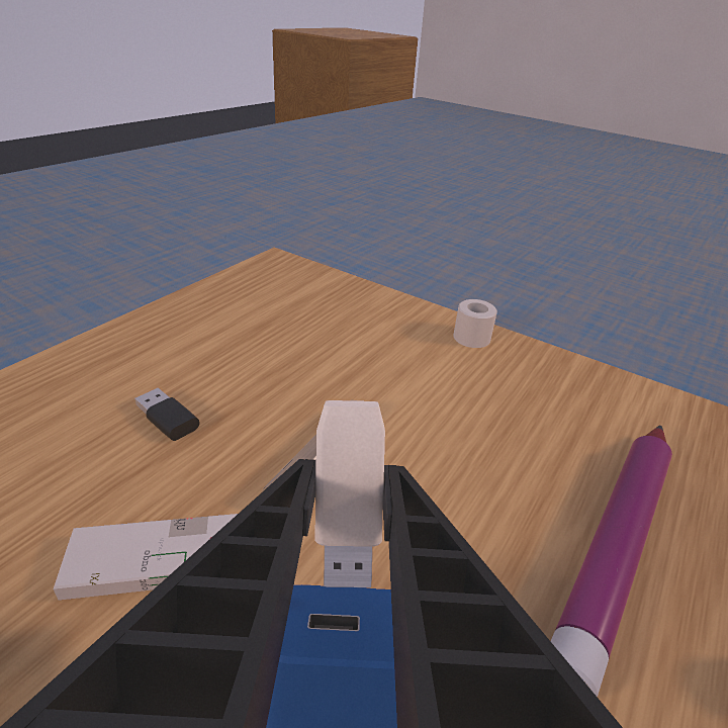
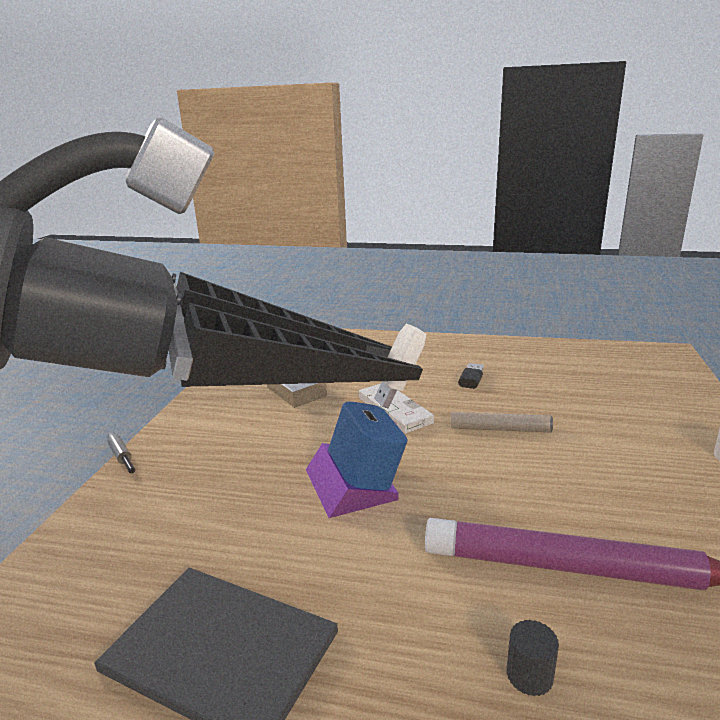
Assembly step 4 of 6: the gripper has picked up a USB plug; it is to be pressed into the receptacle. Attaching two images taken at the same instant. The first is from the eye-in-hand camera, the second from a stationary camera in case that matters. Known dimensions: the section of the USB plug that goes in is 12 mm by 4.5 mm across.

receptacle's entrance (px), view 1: (334, 622)
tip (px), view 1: (347, 583)
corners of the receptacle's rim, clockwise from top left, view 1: (310, 614), (358, 617), (358, 630), (308, 627)
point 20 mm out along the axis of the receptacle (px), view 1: (338, 552)
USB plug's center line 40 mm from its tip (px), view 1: (351, 428)
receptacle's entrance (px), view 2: (370, 415)
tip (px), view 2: (381, 403)
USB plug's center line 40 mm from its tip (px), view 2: (411, 338)
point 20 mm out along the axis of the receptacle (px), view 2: (380, 383)
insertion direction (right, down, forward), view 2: [-0.30, 0.91, 0.28]
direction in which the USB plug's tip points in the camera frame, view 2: [-0.41, 0.89, 0.19]
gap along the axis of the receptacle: 9.6 mm
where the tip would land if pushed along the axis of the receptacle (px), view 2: (375, 418)
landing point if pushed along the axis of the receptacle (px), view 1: (345, 615)

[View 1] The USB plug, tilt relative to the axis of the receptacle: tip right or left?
right

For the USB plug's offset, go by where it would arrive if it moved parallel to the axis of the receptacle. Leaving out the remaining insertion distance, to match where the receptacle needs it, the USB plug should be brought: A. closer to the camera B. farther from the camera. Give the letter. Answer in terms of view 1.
A

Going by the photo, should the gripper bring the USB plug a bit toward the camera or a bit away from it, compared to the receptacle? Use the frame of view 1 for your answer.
A bit toward the camera, 2.6 mm.

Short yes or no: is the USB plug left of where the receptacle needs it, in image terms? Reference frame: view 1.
No

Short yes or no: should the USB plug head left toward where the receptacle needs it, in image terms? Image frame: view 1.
Yes

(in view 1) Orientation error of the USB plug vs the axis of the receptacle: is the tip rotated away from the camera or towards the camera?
towards

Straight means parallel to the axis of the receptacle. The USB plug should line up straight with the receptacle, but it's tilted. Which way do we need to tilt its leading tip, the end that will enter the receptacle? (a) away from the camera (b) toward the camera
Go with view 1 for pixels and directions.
a
